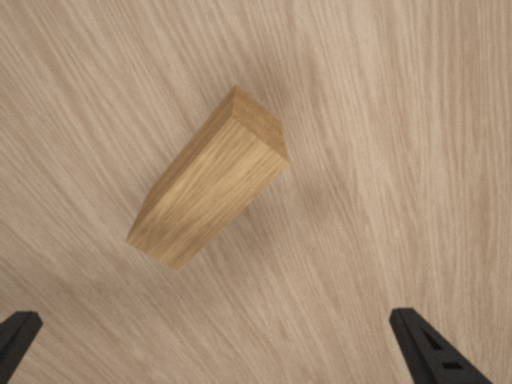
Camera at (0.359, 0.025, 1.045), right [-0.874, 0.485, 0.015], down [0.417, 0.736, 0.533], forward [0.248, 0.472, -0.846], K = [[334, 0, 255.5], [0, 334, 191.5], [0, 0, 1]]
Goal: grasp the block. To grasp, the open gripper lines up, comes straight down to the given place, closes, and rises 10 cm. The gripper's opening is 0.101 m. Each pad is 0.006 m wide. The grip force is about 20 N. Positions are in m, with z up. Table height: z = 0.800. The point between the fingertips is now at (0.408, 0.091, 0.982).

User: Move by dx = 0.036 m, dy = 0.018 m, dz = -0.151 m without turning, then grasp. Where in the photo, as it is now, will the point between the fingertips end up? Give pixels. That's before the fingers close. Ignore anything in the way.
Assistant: (206, 169)

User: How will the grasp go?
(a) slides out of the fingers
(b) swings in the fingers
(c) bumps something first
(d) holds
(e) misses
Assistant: d
